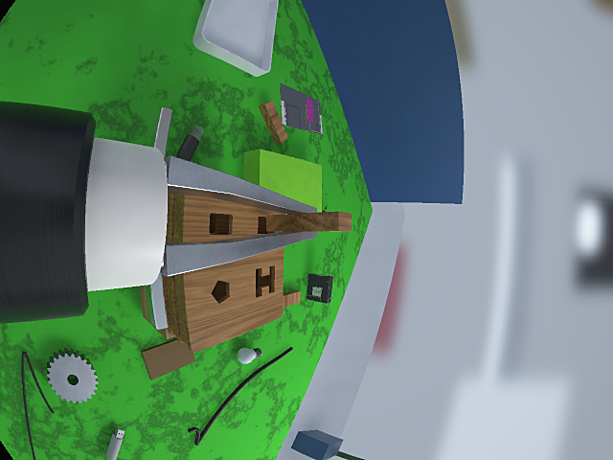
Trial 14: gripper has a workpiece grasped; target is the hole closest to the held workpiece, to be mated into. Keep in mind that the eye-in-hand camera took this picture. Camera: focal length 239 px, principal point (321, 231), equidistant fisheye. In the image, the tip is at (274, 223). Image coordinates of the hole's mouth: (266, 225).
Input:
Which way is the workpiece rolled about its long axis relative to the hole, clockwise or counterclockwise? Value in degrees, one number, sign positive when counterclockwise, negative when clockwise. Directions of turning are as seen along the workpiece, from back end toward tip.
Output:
0
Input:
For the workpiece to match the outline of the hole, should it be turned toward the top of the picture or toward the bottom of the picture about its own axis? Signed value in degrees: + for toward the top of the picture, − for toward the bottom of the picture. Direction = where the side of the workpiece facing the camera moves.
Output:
0
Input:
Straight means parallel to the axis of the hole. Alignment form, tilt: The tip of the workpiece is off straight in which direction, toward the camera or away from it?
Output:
The tip is off straight by 3° away from the camera.
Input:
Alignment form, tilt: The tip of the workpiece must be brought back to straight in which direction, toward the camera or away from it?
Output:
The tip must be brought back 3° toward the camera.
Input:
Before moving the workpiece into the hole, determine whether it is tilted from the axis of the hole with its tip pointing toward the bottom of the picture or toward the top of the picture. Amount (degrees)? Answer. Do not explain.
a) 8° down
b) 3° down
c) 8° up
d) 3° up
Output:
b
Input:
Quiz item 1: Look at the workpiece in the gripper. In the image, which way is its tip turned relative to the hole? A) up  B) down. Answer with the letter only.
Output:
B
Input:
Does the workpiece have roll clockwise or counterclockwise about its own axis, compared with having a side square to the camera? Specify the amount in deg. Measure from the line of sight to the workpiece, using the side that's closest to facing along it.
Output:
clockwise, 3°
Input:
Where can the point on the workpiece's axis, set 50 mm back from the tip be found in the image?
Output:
(326, 222)
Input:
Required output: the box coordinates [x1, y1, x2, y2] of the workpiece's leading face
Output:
[266, 215, 282, 231]
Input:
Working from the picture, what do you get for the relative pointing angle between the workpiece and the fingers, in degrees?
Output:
90°
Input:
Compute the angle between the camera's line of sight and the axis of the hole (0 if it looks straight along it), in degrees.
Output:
48°
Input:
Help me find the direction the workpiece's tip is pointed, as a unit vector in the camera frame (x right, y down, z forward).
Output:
[-0.85, 0.00, 0.53]
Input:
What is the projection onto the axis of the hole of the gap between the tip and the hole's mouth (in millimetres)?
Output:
9 mm
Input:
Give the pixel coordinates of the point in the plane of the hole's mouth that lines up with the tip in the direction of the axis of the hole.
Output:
(266, 223)
